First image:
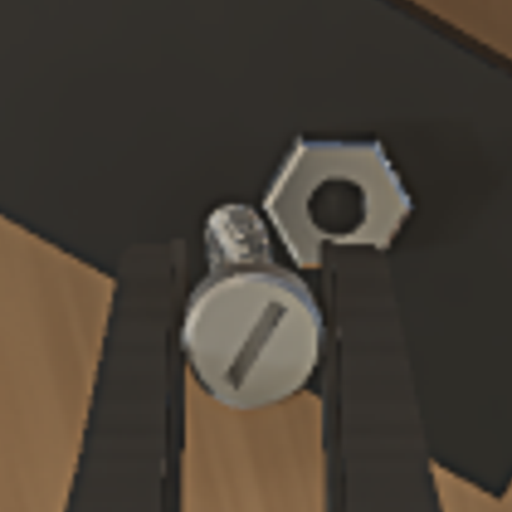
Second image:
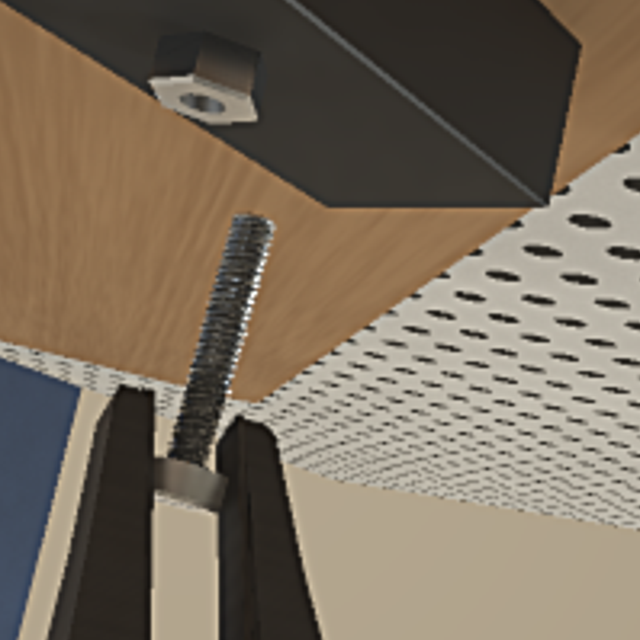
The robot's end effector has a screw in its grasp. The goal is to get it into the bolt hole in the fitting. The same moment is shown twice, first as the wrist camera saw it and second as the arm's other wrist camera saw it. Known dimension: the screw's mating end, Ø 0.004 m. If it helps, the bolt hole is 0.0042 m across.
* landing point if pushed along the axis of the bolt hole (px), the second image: (276, 129)
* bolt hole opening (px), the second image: (202, 103)
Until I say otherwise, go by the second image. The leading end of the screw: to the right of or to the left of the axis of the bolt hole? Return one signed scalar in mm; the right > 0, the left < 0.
7
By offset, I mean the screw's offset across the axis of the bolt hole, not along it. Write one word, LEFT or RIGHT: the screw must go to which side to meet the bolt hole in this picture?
LEFT
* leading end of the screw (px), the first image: (235, 232)
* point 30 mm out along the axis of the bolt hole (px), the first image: (359, 315)
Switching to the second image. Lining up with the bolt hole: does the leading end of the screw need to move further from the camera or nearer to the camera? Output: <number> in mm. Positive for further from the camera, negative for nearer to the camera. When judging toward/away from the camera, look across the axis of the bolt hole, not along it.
-2
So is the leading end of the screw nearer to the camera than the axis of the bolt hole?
no
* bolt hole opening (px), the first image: (338, 206)
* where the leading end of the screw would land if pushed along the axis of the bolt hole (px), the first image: (236, 206)
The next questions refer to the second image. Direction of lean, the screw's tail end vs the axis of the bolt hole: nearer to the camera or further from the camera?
nearer
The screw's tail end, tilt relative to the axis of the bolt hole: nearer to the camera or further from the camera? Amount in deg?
2° nearer
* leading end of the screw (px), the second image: (254, 220)
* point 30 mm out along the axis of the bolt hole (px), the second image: (119, 438)
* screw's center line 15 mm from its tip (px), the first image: (245, 292)
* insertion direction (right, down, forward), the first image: [0.00, -0.19, 0.98]
